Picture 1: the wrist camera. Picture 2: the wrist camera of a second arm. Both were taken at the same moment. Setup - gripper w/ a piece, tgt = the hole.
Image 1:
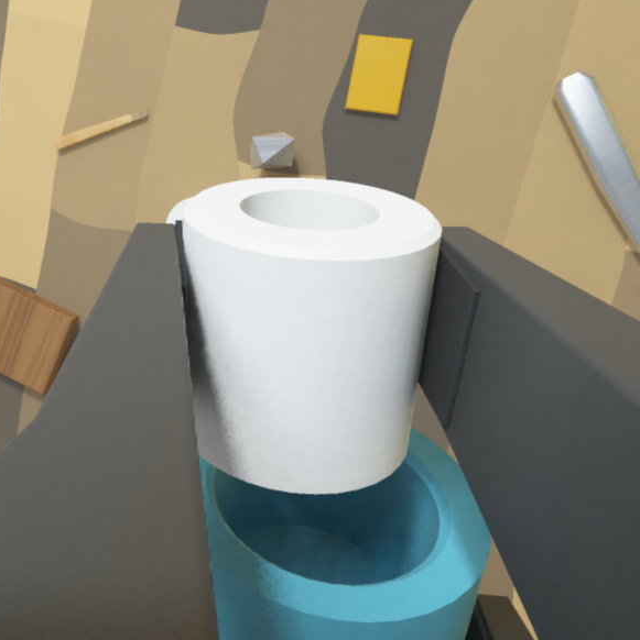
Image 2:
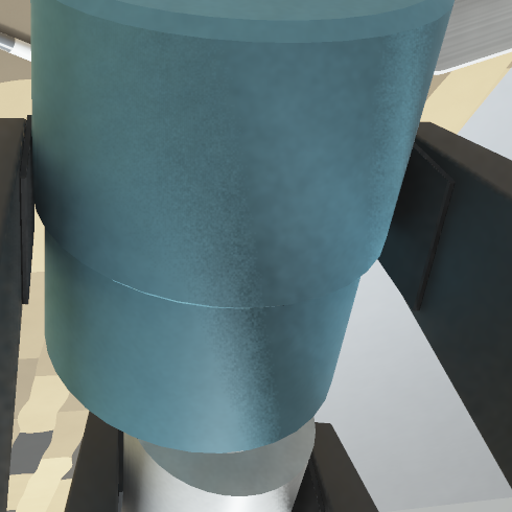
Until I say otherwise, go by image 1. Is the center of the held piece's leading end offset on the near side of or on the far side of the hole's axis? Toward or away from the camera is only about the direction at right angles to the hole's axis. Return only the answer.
near side

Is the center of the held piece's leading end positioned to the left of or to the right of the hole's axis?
left

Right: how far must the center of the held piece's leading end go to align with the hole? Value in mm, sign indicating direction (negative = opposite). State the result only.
+5.4

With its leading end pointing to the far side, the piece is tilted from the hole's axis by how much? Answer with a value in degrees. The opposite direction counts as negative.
-5

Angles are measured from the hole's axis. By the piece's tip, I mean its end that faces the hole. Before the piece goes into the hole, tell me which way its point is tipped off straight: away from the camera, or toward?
Toward

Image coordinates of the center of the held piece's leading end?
(289, 420)

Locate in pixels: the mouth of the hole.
(323, 487)

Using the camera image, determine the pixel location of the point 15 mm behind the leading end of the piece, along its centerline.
(298, 312)

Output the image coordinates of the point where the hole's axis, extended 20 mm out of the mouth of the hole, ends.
(342, 364)

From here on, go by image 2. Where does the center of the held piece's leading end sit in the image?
(218, 406)

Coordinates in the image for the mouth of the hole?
(184, 330)

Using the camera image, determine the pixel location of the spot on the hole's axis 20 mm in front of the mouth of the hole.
(172, 423)

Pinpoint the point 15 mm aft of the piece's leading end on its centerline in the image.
(206, 462)

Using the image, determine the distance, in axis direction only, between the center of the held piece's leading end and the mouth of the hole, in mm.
12.8

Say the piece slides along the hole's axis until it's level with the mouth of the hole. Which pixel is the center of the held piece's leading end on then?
(228, 344)

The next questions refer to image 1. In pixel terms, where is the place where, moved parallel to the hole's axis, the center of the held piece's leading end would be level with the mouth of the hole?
(280, 497)

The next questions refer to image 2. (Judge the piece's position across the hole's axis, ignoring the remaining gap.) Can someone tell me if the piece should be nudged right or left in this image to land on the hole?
It should be nudged left.

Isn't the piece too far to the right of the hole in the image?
Yes
